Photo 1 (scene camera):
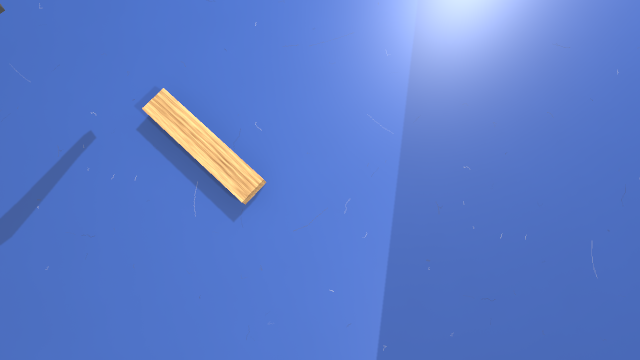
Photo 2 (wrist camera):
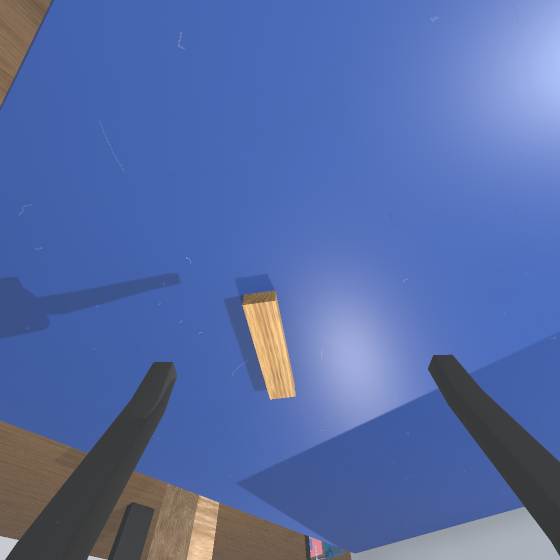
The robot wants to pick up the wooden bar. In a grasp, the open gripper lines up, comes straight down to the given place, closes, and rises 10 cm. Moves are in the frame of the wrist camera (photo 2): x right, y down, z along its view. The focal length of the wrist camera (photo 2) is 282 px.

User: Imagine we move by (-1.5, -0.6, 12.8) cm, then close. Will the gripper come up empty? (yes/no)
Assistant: no
